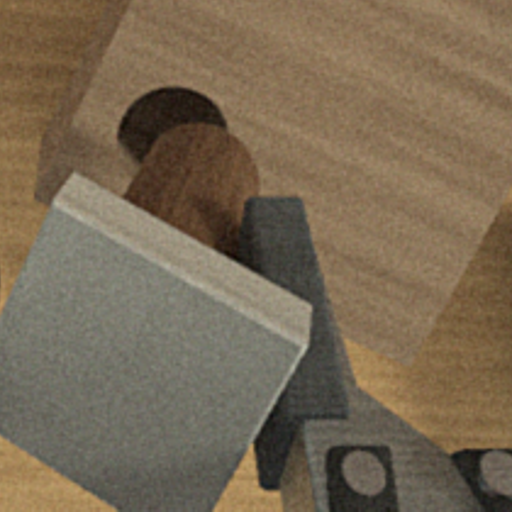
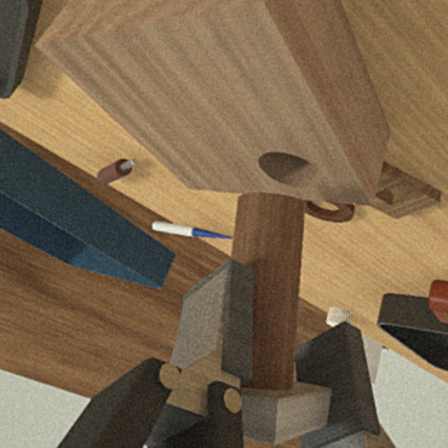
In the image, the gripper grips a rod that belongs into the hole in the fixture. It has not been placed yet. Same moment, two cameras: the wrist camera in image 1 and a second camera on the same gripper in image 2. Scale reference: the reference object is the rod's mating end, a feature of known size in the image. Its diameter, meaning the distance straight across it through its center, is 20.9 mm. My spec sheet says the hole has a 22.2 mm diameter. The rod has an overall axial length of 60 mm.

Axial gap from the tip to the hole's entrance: 14 mm
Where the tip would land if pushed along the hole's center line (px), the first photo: (192, 149)
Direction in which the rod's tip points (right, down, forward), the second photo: [0.10, -0.94, 0.32]
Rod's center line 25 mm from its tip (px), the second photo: (263, 285)
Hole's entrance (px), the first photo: (173, 140)
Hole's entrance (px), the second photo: (290, 171)

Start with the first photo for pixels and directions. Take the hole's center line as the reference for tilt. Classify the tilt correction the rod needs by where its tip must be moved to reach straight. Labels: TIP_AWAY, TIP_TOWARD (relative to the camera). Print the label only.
TIP_TOWARD

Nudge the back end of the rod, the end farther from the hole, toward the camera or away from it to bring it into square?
Away from it

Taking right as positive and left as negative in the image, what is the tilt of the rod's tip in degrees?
16°
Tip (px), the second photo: (271, 201)
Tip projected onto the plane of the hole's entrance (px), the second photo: (285, 164)
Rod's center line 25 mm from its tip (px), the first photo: (175, 243)
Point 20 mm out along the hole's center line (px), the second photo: (270, 225)

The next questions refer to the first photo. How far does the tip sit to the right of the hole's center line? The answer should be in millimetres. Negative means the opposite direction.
3
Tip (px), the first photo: (201, 178)

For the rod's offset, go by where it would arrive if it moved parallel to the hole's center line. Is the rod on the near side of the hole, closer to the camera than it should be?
No
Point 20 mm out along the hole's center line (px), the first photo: (184, 184)

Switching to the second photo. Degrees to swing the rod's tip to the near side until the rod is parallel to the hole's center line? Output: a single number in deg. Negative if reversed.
-9

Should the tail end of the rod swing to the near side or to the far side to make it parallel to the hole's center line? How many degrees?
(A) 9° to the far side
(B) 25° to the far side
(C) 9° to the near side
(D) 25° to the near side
C
